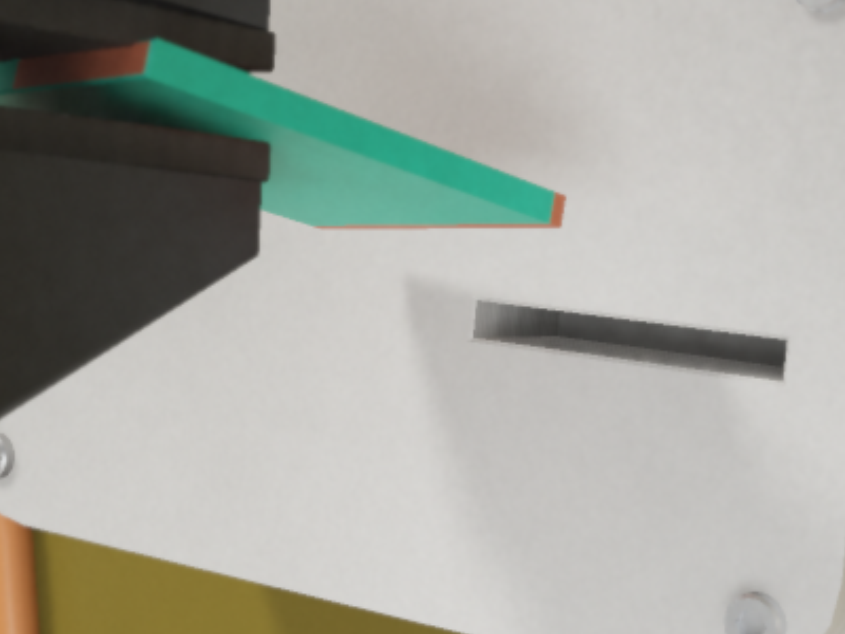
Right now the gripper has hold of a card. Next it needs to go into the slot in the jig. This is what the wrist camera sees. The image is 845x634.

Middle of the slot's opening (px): [620, 338]
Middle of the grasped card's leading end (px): [437, 214]
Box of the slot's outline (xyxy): [470, 299, 785, 382]
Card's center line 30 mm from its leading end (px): [58, 83]
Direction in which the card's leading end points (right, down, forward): [0.68, 0.21, 0.70]
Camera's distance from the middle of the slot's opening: 12.2 cm
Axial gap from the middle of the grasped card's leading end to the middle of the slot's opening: 8.8 mm
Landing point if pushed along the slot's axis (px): [504, 220]
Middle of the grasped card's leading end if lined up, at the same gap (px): [557, 340]
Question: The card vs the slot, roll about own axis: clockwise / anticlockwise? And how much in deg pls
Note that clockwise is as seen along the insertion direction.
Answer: Anticlockwise, 3 deg
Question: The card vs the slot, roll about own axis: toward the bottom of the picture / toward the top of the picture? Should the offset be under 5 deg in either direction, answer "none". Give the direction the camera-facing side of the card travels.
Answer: none
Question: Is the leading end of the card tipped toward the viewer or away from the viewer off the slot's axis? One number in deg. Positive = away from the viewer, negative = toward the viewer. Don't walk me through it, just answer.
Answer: -13
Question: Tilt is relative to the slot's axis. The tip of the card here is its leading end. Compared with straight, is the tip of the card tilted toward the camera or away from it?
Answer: The tip is tilted 13° toward the camera.
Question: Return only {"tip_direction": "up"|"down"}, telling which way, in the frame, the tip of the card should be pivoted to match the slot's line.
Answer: {"tip_direction": "up"}
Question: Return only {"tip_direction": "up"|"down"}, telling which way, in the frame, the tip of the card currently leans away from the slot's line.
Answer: {"tip_direction": "down"}
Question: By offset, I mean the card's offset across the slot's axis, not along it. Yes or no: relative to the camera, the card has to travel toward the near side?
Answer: Yes
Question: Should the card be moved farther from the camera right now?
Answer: No
